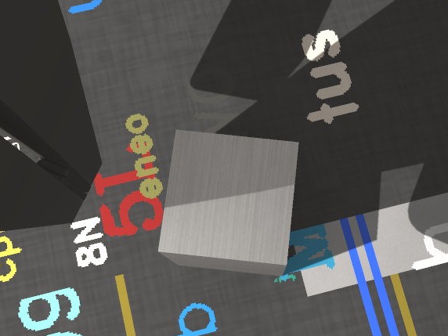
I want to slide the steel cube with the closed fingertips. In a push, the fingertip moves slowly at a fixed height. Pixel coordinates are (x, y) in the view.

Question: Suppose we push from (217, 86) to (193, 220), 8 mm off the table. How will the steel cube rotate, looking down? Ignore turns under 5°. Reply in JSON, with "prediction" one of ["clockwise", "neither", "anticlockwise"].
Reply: {"prediction": "anticlockwise"}
